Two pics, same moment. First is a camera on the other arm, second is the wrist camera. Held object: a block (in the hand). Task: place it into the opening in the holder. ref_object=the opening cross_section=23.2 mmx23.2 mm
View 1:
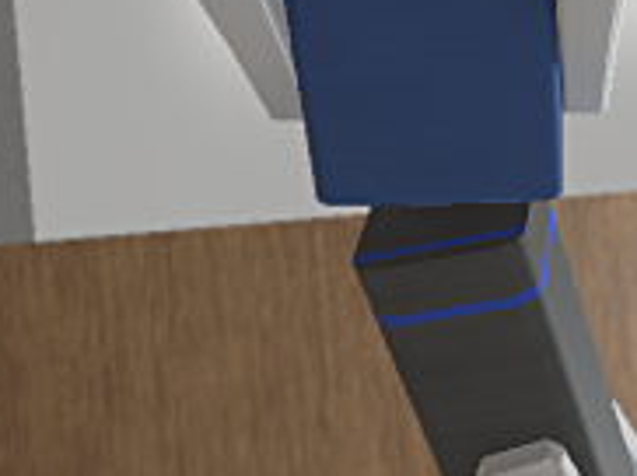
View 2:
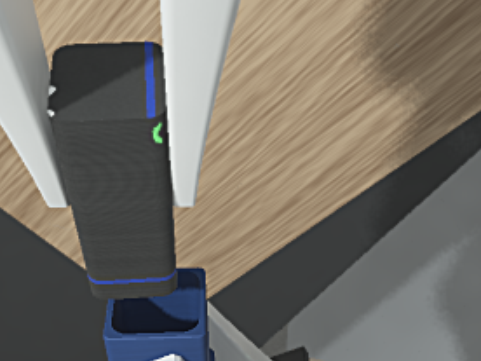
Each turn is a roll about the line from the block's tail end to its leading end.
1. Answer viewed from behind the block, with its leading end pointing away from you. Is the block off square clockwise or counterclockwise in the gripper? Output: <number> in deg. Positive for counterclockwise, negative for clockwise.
3
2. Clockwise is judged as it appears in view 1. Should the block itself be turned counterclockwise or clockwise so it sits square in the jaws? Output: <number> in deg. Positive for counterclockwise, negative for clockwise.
3
